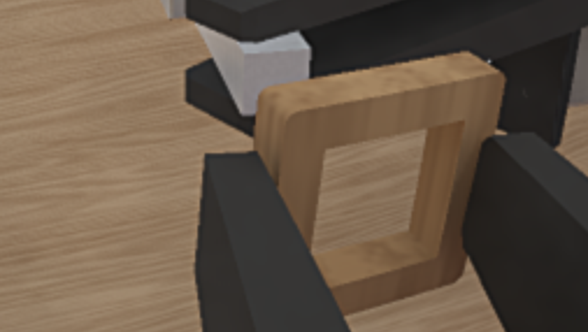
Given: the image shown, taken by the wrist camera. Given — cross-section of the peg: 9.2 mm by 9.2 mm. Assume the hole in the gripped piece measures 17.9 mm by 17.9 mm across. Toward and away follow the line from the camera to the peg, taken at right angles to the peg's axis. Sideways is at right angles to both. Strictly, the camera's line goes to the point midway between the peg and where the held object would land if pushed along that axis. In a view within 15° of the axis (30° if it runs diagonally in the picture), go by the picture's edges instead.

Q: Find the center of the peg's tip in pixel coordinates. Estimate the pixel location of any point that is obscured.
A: (276, 82)
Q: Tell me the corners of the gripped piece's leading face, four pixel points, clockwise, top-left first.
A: (256, 86), (472, 49), (433, 254), (234, 307)
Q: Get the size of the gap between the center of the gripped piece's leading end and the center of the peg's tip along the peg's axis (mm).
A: 27 mm
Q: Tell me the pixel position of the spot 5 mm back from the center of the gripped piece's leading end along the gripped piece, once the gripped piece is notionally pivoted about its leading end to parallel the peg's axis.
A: (371, 204)
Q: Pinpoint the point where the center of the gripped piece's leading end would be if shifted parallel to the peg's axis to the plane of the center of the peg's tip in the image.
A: (290, 76)
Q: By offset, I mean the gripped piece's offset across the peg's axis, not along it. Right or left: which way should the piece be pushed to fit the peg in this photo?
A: It should be pushed to the left.
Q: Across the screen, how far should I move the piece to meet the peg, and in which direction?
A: 2 mm to the left
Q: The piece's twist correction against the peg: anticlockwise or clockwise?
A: The twist correction is anticlockwise.
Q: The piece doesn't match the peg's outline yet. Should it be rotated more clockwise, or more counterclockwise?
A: It should be rotated more counterclockwise.
